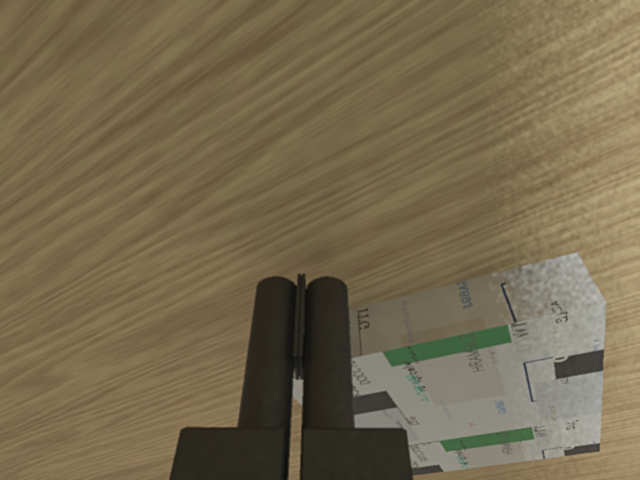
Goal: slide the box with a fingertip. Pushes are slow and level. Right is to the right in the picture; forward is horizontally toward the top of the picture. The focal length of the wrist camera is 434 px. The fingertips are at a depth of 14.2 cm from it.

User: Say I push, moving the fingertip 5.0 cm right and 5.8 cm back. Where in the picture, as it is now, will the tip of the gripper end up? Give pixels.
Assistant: (424, 375)

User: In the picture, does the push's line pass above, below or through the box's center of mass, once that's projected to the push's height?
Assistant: Through it

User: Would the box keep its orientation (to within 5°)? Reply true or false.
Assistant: true

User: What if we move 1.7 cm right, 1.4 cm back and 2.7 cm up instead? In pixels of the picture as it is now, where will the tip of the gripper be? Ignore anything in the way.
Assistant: (356, 383)
